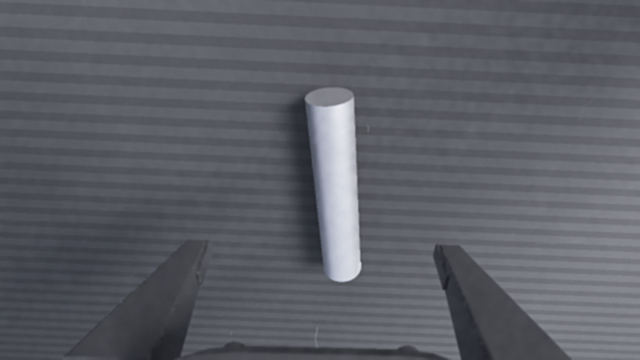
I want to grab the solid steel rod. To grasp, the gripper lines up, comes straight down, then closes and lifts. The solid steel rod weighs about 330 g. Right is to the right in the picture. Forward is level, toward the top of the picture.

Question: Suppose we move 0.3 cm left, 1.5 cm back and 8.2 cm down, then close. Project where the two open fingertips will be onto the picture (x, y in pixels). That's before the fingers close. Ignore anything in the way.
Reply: [247, 158] and [390, 160]

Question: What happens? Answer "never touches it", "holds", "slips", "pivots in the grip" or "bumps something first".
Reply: holds
